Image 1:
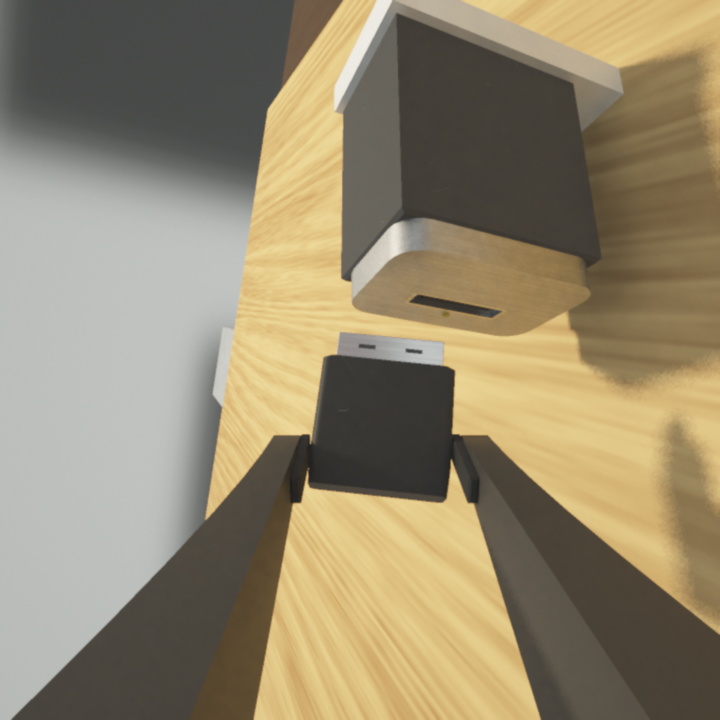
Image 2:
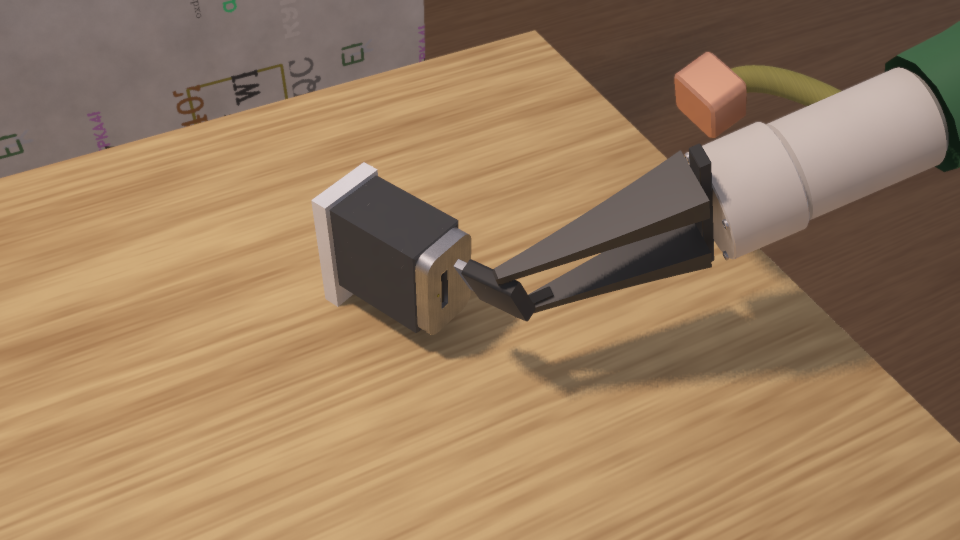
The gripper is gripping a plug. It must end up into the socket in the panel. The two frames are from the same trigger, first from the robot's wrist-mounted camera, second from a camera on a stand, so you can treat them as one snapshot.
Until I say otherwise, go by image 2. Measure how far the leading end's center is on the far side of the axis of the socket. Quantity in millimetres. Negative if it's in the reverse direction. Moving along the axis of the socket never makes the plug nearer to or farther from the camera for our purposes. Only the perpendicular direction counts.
-16.0
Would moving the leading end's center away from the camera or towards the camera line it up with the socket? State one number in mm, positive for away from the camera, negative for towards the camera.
+16.0
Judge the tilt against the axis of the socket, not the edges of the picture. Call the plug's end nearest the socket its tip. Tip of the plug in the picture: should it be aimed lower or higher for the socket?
higher
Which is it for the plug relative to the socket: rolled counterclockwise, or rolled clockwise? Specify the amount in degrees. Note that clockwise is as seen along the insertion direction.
Counterclockwise, 23 deg
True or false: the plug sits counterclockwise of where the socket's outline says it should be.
True.
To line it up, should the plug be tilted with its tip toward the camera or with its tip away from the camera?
Tilt it 5° with its tip toward the camera.
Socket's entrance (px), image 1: (456, 306)
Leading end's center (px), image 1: (391, 340)
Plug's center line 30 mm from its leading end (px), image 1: (379, 457)
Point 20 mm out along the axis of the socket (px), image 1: (460, 376)
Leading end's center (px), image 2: (463, 274)
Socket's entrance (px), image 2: (444, 289)
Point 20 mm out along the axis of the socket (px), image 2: (473, 306)
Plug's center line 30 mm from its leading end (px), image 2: (510, 296)
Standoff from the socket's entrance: 13.1 mm
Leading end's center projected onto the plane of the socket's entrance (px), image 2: (444, 263)
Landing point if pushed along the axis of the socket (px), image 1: (390, 293)
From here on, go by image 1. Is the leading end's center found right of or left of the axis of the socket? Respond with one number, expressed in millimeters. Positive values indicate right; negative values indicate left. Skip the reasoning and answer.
-17.3
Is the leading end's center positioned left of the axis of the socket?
Yes
